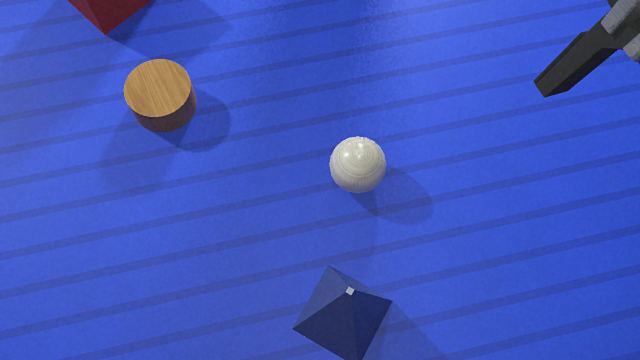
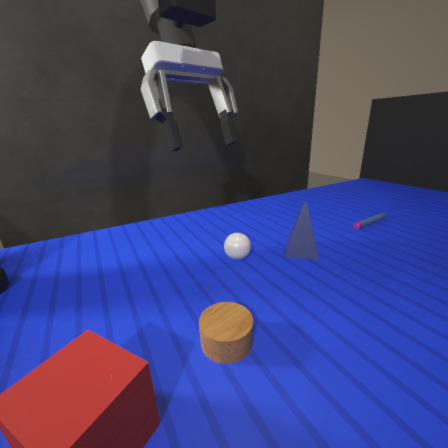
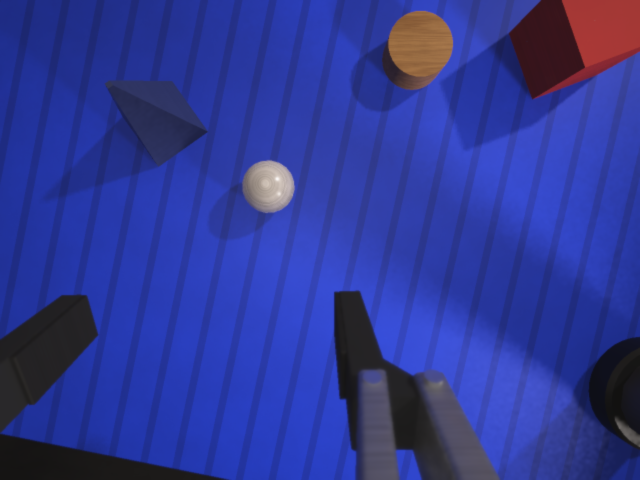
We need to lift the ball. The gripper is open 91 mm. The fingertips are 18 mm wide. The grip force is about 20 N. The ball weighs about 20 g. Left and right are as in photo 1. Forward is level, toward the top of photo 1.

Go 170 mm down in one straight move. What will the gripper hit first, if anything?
The table
